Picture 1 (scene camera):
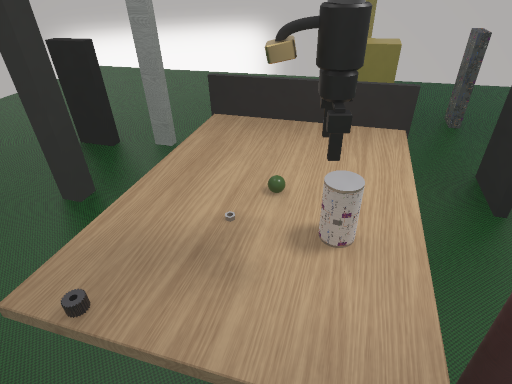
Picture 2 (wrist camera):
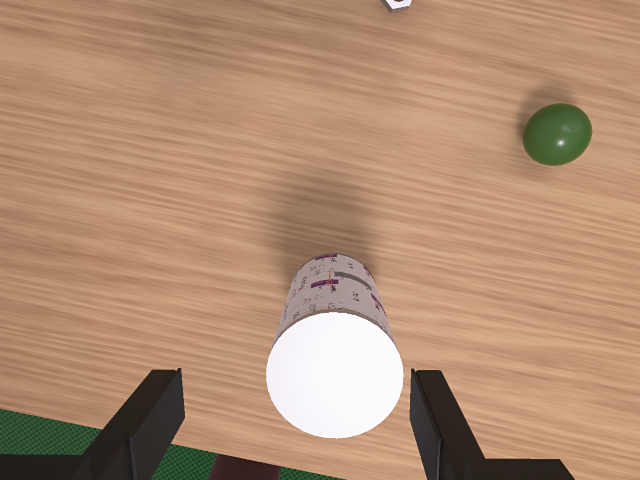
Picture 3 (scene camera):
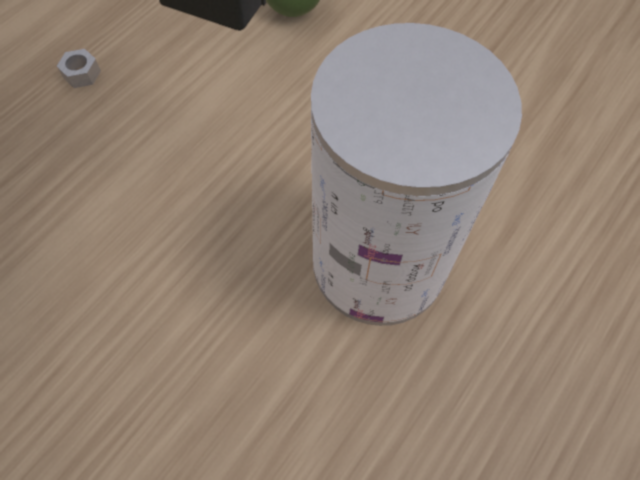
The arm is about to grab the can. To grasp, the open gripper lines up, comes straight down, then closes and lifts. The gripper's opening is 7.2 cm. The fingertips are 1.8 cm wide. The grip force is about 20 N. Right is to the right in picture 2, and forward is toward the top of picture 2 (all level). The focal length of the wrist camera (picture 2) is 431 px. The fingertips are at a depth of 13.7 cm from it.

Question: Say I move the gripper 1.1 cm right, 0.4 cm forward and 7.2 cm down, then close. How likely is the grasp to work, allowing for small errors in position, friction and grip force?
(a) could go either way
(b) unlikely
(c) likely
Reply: b

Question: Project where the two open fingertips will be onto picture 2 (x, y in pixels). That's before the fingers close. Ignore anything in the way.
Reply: (257, 303) and (407, 302)

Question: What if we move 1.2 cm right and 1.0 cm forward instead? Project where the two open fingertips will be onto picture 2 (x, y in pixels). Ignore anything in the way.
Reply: (219, 365) and (449, 366)

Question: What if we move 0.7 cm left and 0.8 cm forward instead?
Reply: (158, 370) and (387, 371)

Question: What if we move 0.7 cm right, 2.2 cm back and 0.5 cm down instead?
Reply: (211, 444) and (424, 446)

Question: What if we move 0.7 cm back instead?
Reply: (184, 413) and (409, 414)

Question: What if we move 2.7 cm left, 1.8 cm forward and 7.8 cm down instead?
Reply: (180, 270) and (327, 270)

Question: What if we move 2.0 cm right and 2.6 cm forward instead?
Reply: (243, 315) and (481, 315)

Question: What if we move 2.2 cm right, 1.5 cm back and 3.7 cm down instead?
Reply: (269, 376) and (447, 377)
